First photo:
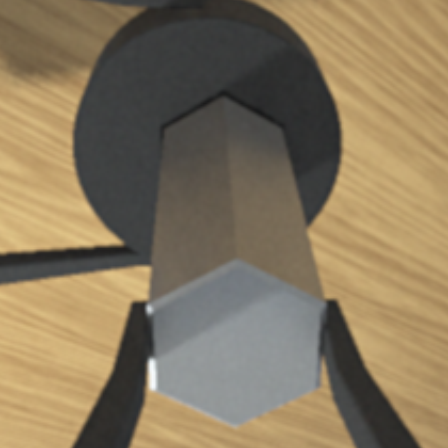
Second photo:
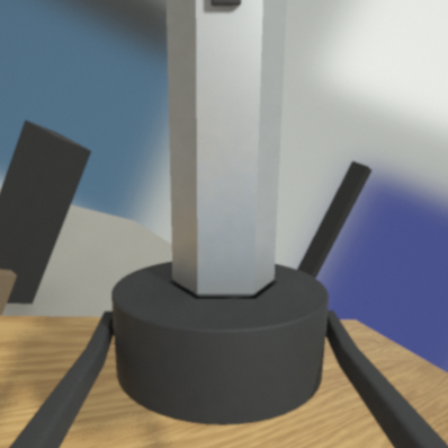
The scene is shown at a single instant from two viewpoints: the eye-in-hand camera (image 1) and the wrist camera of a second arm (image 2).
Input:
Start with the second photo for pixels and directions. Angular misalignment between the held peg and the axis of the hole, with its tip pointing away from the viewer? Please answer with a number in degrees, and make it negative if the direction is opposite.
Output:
0
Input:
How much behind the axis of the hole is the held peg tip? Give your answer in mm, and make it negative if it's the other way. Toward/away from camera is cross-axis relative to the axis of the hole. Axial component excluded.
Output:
0
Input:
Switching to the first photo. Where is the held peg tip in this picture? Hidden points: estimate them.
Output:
(222, 158)
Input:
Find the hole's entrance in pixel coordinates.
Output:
(222, 158)
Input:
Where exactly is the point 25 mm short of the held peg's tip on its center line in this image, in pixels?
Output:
(225, 190)
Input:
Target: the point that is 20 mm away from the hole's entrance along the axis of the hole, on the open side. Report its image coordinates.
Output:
(224, 183)
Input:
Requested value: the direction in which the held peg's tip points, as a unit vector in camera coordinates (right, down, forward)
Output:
[-0.02, -0.45, 0.90]
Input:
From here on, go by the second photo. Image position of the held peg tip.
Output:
(223, 281)
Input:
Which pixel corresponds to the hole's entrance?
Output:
(223, 282)
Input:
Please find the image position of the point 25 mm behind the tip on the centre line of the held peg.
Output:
(224, 221)
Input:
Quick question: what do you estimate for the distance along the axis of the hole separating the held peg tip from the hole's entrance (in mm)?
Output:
0
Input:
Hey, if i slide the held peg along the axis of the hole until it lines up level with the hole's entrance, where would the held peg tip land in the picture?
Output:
(223, 282)
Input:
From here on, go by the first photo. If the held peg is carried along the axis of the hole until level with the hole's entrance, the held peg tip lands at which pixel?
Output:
(222, 158)
